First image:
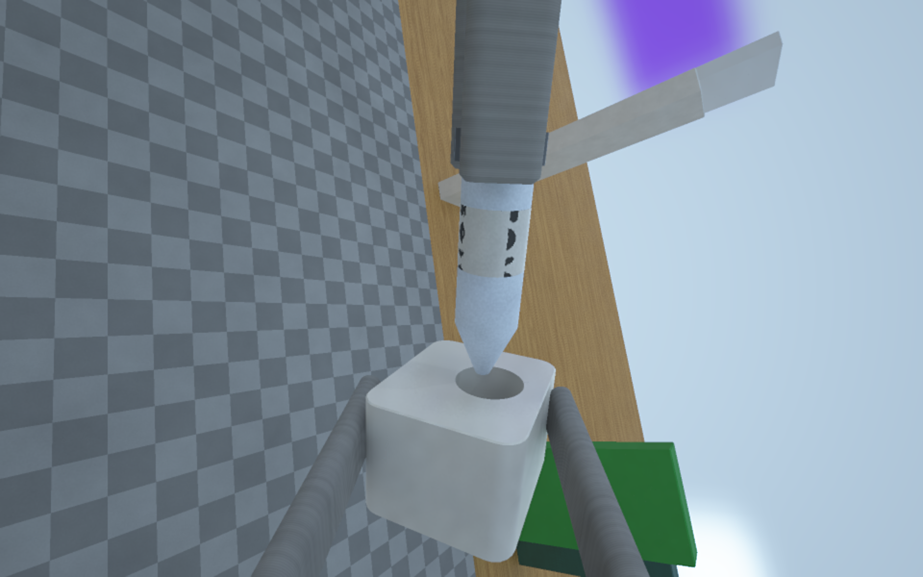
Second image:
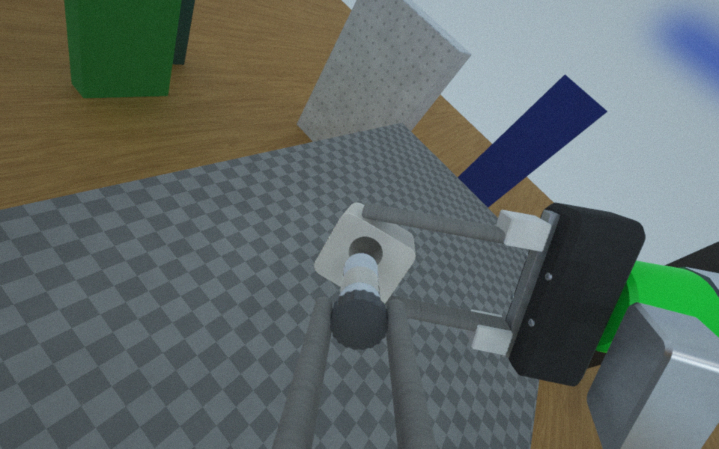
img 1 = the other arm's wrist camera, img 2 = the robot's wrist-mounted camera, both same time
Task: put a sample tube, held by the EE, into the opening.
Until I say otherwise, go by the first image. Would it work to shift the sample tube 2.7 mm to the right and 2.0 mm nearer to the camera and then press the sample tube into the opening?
Not yet. Tilt the sample tube's rear end 7° further from the camera, pivoting on its tip. Then make that move, and guide it straight in.
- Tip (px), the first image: (482, 370)
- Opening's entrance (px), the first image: (489, 381)
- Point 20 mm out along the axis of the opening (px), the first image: (494, 325)
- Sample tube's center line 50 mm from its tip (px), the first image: (493, 225)
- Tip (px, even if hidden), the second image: (361, 257)
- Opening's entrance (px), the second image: (365, 253)
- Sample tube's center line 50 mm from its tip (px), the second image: (360, 294)
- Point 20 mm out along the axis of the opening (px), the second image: (361, 264)
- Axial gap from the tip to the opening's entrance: 2.7 mm
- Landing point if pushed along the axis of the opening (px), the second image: (361, 255)
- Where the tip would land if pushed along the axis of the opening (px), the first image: (481, 377)
